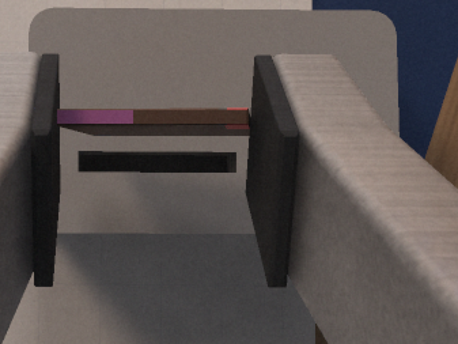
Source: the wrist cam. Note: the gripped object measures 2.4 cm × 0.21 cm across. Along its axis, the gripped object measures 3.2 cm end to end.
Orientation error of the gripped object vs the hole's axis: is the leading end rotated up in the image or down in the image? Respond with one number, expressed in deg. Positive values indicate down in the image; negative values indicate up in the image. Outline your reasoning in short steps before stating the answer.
Leading end at [172, 129]
30 mm back along its center line: [152, 117]
If it were straight, that would be at [188, 113]
The difference has a component of 4.7 px down in the image
At about 7.97 px/mm, that's 4.7 / 7.97 = 0.6 mm
Its tail end leans asin(0.6 / 30) = 1° that way, so its leading end points up in the image
Final answer: -1
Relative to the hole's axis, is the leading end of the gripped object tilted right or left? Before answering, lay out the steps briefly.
Leading end at [172, 129]
30 mm back along its center line: [152, 117]
If it were straight, that would be at [188, 113]
The difference has a component of 36.0 px left
At about 7.98 px/mm, that's 36.0 / 7.98 = 4.5 mm
Its tail end leans asin(4.5 / 30) = 9° that way, so its leading end points right
Final answer: Right
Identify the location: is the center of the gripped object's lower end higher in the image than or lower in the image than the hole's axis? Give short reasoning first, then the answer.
Leading end at [172, 129], hole at [157, 162]
Gap along the axis ≈ 7.9 mm
Pushed straight in, it lands at [169, 132]
Its miss has a component of 29.6 px up in the image
Scale that way ≈ 6.29 px/mm
Offset = 29.6 / 6.29 = 4.7 mm
Final answer: Higher
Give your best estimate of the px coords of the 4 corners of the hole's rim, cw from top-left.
[78, 151], [236, 152], [236, 172], [78, 171]
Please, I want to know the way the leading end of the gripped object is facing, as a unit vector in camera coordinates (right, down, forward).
[0.13, 0.11, 0.99]
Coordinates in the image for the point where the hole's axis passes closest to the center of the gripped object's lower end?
[160, 160]
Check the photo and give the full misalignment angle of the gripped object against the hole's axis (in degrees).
9°
